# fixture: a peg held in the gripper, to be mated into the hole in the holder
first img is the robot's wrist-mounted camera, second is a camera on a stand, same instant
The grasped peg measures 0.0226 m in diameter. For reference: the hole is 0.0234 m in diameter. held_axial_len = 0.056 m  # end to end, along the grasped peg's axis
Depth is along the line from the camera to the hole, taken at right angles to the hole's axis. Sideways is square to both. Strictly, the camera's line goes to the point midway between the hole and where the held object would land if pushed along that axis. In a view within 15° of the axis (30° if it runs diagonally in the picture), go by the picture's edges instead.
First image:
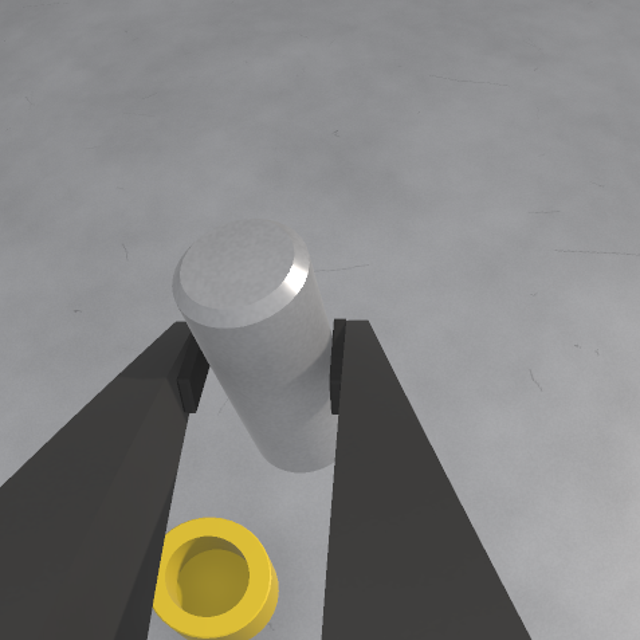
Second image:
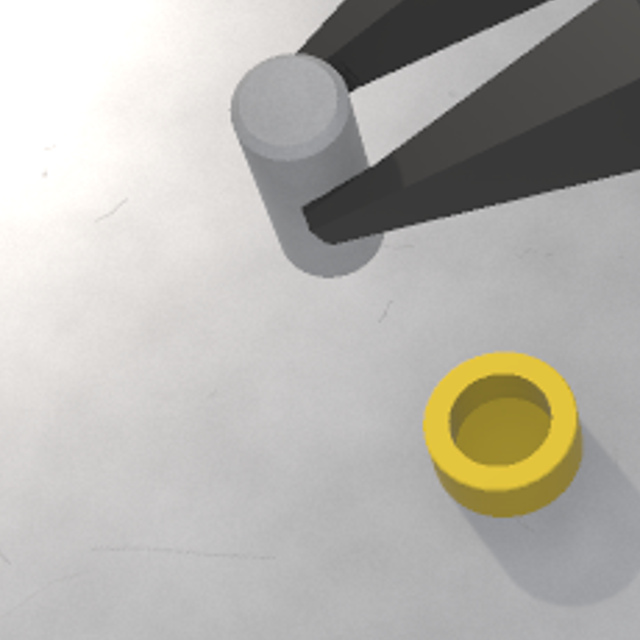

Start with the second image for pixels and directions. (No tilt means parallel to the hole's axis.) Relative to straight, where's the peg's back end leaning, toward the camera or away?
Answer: It's leaning toward the camera.
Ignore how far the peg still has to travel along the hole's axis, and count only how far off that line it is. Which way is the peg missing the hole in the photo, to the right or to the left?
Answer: It's missing it to the left.
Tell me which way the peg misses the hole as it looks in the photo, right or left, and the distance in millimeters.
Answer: Left, 22.4 millimeters
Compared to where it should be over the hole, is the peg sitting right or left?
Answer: left
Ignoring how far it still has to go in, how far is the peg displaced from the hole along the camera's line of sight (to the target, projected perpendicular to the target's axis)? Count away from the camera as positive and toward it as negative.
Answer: +29.6 mm
